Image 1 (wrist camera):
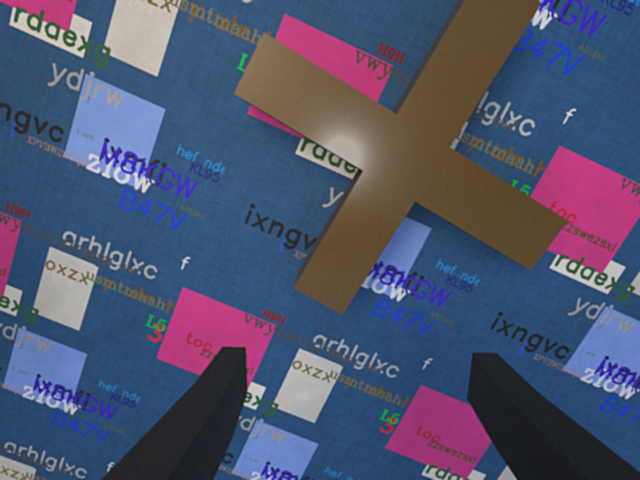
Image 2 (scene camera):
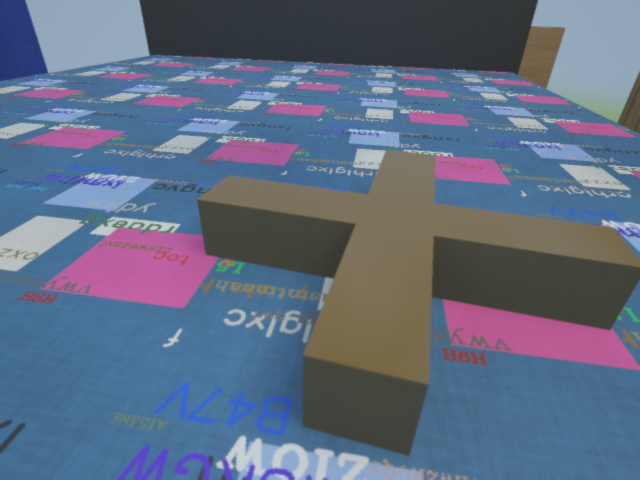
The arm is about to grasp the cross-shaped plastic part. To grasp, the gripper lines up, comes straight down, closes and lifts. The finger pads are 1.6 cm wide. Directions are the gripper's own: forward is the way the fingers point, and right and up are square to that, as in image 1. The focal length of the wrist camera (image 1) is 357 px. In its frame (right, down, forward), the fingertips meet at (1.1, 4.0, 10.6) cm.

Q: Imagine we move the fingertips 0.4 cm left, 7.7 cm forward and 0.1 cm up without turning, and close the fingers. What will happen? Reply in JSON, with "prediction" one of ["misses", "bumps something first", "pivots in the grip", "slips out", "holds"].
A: {"prediction": "misses"}

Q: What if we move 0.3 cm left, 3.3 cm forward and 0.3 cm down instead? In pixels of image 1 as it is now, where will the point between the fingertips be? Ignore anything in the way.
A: (341, 329)

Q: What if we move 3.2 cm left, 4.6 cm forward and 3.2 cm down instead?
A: (274, 374)

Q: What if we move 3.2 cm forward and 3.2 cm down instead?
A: (348, 398)

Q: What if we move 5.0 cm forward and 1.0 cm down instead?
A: (347, 327)
